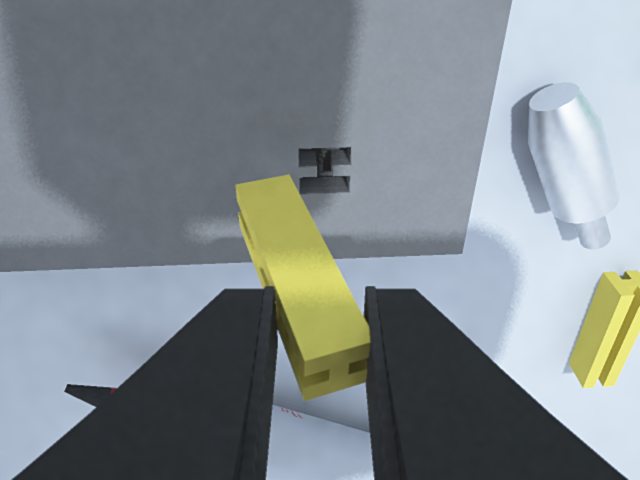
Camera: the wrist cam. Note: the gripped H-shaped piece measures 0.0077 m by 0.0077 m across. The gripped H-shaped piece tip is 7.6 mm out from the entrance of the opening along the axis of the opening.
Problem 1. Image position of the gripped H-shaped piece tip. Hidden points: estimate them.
[263, 201]
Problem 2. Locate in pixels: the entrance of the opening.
[324, 171]
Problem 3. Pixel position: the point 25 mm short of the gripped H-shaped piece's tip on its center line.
[323, 335]
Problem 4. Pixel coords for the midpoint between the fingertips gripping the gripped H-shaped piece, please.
[320, 314]
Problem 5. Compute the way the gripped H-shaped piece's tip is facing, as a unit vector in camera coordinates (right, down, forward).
[-0.34, -0.65, 0.68]
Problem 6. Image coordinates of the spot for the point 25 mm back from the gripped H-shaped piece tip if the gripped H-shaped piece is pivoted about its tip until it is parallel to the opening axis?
[258, 325]
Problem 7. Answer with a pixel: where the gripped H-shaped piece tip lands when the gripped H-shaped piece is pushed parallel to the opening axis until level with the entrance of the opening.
[265, 175]
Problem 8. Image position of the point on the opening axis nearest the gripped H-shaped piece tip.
[328, 197]
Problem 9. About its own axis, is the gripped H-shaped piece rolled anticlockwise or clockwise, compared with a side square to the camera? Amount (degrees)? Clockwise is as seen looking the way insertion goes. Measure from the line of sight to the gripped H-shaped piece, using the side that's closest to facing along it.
Clockwise, 16°
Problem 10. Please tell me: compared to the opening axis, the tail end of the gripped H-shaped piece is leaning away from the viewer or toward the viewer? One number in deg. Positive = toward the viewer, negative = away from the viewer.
-8
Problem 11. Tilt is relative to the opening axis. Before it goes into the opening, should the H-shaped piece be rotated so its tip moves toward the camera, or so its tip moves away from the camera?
It should be rotated so its tip moves away from the camera.
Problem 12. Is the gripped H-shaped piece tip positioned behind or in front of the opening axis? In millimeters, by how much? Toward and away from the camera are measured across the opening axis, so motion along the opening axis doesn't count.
Behind, 0.2 mm
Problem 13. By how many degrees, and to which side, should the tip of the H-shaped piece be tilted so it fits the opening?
16° to the right
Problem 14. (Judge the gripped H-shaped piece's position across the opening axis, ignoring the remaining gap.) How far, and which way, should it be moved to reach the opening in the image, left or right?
9.3 mm right
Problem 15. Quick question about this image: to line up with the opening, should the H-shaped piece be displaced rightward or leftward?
It should be displaced rightward.
